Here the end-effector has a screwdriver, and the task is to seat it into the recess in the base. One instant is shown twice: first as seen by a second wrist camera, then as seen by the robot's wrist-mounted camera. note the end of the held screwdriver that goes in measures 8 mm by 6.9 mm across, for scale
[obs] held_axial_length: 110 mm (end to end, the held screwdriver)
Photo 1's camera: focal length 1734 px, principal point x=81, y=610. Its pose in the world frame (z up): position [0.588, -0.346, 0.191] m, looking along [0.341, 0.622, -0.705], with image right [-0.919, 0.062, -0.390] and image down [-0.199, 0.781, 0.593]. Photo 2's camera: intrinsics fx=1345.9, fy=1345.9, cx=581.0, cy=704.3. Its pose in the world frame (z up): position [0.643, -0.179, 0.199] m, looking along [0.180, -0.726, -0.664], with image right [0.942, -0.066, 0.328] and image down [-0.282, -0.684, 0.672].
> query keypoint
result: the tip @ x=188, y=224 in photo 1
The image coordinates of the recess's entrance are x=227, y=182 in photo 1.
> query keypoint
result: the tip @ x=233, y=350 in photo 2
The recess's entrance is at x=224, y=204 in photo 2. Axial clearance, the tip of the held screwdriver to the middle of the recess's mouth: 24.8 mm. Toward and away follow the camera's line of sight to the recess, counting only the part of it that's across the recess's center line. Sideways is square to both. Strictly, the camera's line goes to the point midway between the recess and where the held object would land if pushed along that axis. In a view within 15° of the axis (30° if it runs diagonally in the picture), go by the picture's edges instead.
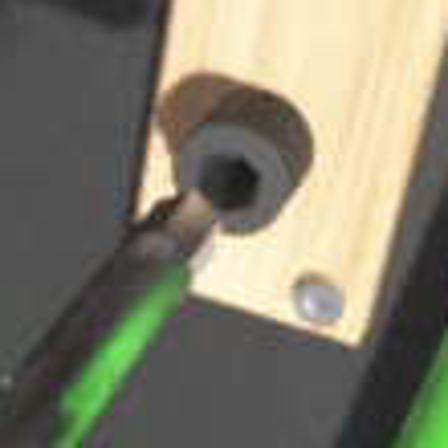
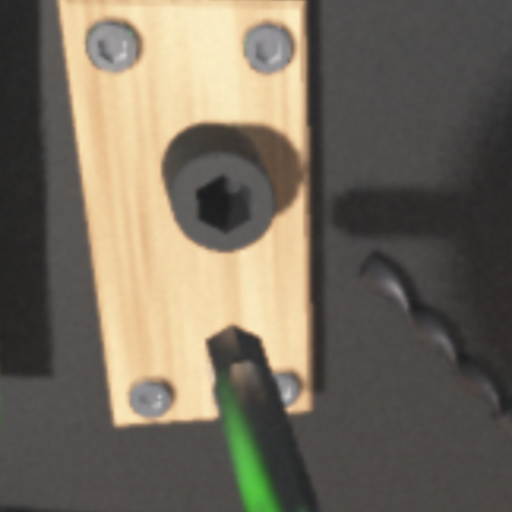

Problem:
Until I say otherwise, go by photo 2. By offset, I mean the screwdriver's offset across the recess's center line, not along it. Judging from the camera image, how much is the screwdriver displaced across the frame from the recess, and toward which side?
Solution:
5 mm toward the left

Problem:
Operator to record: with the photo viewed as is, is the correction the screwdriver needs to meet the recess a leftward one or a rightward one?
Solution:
Rightward

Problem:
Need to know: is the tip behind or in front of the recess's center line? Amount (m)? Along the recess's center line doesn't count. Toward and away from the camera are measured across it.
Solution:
0.007 m behind
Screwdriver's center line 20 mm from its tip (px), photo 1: x=113, y=320
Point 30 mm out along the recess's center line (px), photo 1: x=129, y=306
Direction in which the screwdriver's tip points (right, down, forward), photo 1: [0.39, -0.59, 0.71]
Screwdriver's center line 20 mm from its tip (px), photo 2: x=259, y=436
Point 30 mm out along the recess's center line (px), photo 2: x=262, y=311
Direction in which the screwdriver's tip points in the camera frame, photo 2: [-0.32, -0.67, 0.66]
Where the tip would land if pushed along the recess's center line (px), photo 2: x=205, y=261
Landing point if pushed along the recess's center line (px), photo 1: x=266, y=125
